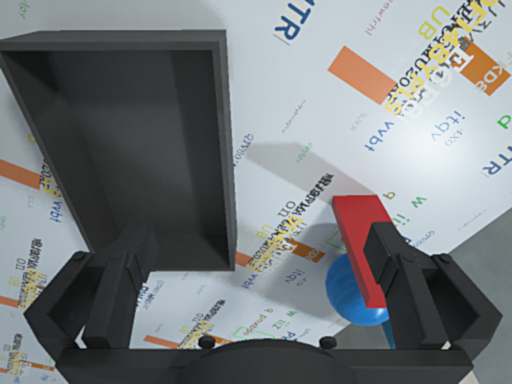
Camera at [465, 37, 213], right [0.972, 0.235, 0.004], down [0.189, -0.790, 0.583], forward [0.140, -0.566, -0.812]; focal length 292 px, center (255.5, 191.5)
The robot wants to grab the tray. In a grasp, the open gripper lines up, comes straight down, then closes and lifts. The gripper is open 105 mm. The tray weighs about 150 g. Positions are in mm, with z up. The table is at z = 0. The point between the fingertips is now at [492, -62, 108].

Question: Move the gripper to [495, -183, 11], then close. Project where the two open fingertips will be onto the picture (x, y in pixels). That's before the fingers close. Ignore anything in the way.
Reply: [180, 253] and [285, 253]

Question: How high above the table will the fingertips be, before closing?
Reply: 11 mm

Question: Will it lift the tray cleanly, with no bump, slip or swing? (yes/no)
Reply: no

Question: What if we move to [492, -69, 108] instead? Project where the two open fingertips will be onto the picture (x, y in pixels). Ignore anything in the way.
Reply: [154, 245] and [360, 246]

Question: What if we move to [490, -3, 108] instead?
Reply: [156, 125] and [431, 128]

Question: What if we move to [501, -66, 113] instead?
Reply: [171, 252] and [383, 253]

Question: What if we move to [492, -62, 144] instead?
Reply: [129, 300] and [395, 301]

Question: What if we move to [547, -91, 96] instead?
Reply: [251, 271] and [422, 272]

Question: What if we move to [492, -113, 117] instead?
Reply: [147, 310] and [332, 311]

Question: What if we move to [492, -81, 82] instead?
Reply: [165, 227] and [339, 228]

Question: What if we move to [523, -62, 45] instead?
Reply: [227, 178] and [380, 179]
